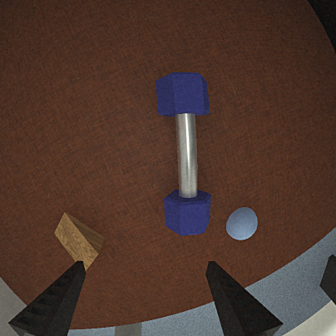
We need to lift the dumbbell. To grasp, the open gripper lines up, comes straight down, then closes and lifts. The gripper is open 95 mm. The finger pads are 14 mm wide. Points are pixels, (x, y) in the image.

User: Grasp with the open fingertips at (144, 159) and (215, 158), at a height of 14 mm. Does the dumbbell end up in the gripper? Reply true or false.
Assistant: true
